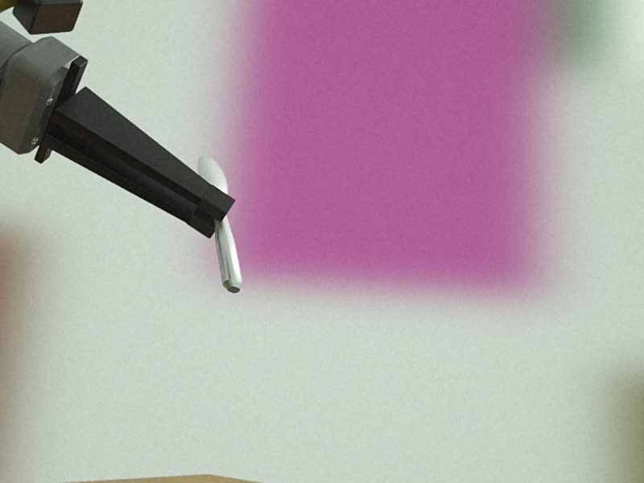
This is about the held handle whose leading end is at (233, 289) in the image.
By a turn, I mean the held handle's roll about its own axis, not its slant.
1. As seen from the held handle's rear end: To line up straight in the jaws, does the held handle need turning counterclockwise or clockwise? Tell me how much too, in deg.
Clockwise, 17 degrees
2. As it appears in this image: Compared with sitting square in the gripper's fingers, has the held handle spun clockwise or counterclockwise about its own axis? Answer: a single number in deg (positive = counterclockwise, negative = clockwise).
-17
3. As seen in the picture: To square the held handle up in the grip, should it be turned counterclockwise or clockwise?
Counterclockwise
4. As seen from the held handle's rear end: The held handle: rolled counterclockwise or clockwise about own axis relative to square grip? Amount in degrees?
Counterclockwise, 17 degrees
